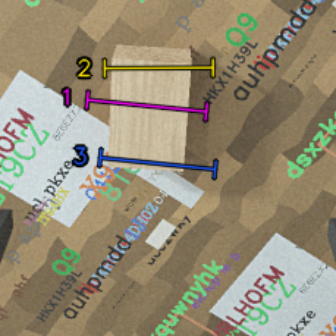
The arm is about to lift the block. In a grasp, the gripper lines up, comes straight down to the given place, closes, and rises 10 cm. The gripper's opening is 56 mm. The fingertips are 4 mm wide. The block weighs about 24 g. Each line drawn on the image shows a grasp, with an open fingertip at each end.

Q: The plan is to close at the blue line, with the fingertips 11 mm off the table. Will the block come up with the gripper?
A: No.
